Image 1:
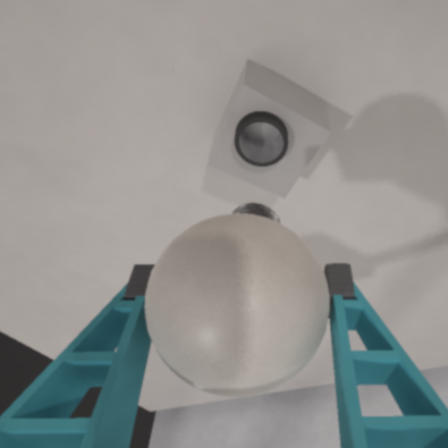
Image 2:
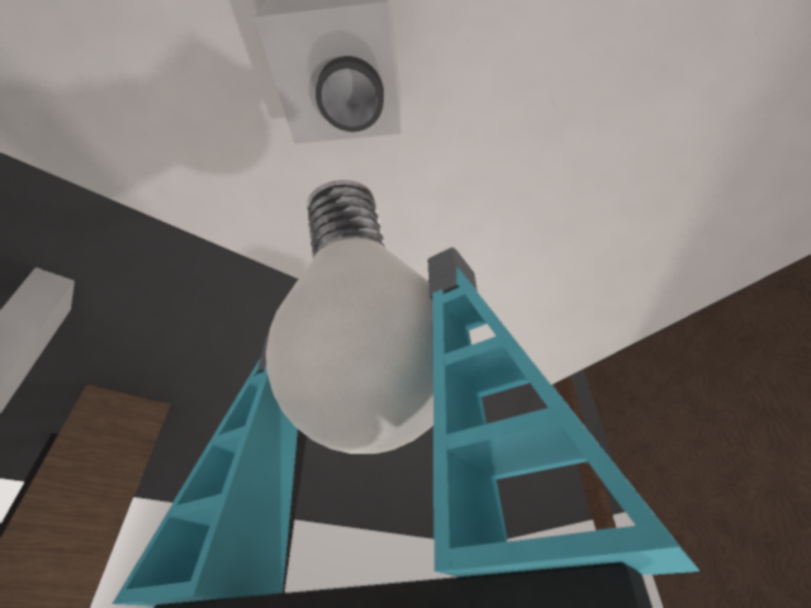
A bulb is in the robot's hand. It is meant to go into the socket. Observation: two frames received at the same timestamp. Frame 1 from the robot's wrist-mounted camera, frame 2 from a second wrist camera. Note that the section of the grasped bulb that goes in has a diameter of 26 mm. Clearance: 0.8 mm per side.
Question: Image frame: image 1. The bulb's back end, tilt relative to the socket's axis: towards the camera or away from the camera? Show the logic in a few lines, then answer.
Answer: Leading end at [254, 227]
50 mm back along its center line: [243, 286]
If it were straight, that would be at [248, 316]
The difference has a component of 24.1 px towards the camera
At about 1.57 px/mm, that's 24.1 / 1.57 = 15.4 mm
Its back end leans asin(15.4 / 50) = 18° that way, so its leading end points away from the camera
Final answer: Towards

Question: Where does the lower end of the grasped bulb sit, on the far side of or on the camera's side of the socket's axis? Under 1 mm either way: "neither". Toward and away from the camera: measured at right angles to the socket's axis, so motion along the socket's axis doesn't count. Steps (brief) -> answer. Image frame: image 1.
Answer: Image 1: leading end at [254, 227], socket at [261, 143]
Image 2: leading end at [340, 202], socket at [349, 99]
Let g be the gap along the axis, d the offset away from image 1's camera, and s the offset to the right in image 1
s ≈ -1.0 mm
In image 1 it looks 37.4 mm out along the axis: 0.51 g + 0.86 d = 37.4
In image 2 it looks 34.7 mm out along the axis: 0.41 g - 0.65 d + 0.64 s = 34.7
Solving: g = 80.0 mm, d = -3.9 mm
Final answer: Camera's side

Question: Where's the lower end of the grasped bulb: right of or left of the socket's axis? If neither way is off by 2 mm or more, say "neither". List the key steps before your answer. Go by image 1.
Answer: Leading end at [254, 227], socket at [261, 143]
Gap along the axis ≈ 80.3 mm
Pushed straight in, it lands at [260, 137]
Its miss has a component of 1.6 px left
Scale that way ≈ 1.62 px/mm
Offset = 1.6 / 1.62 = 1.0 mm
Final answer: neither

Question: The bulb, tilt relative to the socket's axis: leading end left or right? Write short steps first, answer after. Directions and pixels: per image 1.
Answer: Leading end at [254, 227]
50 mm back along its center line: [243, 286]
If it were straight, that would be at [248, 316]
The difference has a component of 7.0 px left
At about 2.72 px/mm, that's 7.0 / 2.72 = 2.6 mm
Its back end leans asin(2.6 / 50) = 3° that way, so its leading end points right
Final answer: Right
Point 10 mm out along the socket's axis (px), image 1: [260, 152]
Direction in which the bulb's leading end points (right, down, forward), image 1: [0.01, -0.53, 0.85]
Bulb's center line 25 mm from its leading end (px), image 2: [350, 258]
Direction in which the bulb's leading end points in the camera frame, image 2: [-0.20, -0.88, 0.42]
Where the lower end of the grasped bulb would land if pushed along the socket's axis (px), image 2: [355, 105]
